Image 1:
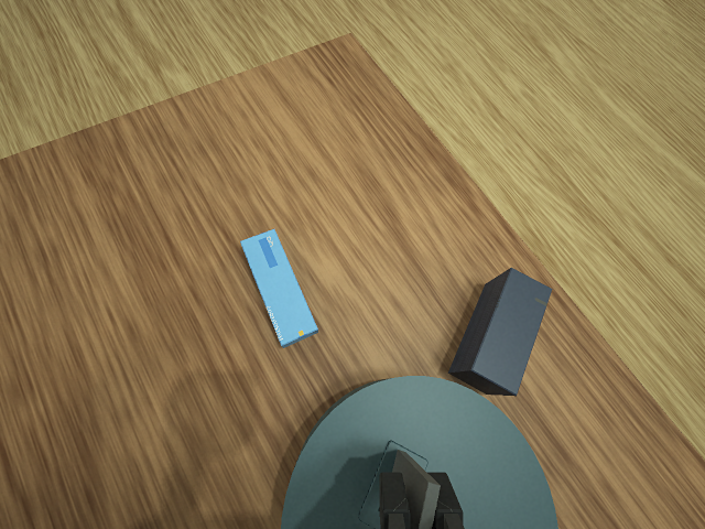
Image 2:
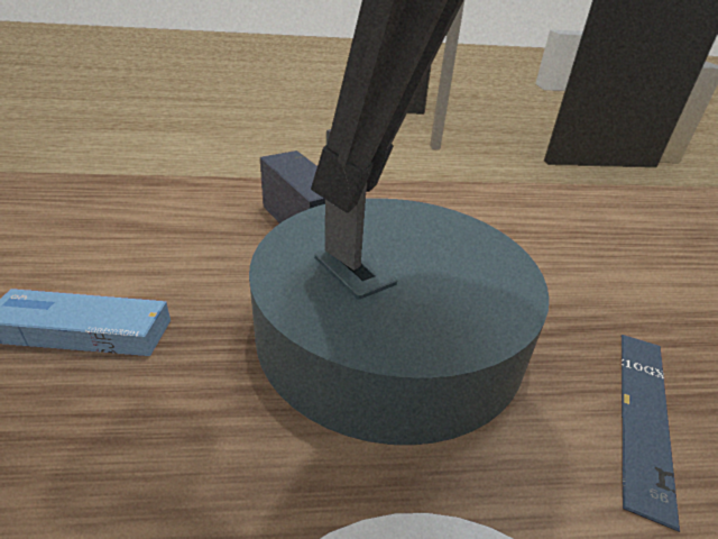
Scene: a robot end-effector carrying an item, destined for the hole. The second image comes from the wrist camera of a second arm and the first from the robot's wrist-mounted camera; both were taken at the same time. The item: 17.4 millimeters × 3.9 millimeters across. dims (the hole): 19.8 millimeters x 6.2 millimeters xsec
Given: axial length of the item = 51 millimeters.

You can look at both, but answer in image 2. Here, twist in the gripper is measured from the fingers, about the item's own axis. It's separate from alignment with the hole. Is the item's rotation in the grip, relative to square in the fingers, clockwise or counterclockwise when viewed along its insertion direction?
Clockwise
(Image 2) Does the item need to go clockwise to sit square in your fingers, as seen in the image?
No
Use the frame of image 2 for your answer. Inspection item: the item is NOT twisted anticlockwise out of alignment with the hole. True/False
False
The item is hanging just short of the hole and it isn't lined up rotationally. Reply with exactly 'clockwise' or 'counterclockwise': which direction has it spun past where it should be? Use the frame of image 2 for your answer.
counterclockwise
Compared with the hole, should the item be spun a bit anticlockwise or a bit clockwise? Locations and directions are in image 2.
clockwise
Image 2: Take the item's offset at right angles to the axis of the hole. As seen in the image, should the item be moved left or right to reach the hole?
Right
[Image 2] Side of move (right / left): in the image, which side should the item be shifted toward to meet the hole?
Right
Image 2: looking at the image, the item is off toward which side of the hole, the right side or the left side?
the left side
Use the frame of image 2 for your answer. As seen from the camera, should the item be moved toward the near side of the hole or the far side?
near
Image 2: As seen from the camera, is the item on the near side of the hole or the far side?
far
